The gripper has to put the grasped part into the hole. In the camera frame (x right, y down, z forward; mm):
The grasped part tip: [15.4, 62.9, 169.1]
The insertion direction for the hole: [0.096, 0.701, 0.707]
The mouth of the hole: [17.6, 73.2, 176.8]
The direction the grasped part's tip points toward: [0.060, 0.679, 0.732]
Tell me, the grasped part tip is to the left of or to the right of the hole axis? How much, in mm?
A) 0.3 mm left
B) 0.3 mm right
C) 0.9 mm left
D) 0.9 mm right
C
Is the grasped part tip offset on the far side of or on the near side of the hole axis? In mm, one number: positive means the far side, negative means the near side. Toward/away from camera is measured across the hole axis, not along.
+1.9
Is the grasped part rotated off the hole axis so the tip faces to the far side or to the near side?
Far side
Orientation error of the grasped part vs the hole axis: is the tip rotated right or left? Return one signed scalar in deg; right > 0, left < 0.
-2
